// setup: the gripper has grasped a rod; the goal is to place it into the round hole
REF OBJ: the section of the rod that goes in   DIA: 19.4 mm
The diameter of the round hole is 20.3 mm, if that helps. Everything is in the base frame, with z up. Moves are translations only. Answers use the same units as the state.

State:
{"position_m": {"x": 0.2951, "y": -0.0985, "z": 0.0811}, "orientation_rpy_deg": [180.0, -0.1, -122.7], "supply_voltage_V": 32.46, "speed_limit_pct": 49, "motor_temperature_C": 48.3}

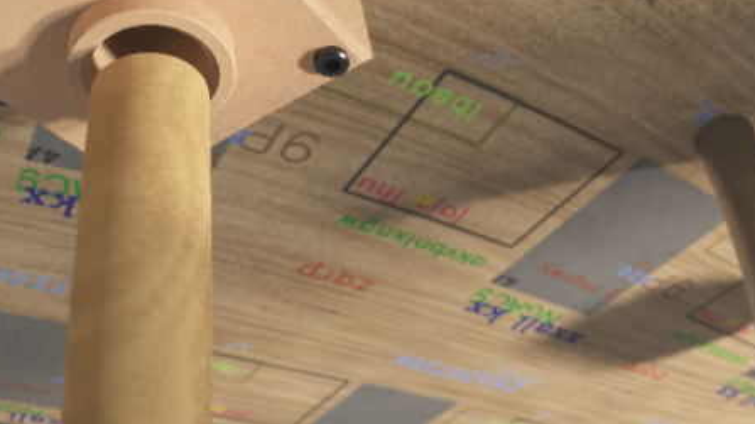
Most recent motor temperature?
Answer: 48.3 C
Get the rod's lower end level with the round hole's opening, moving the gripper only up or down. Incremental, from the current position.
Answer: {"x": 0.0000, "y": 0.0000, "z": -0.0047}
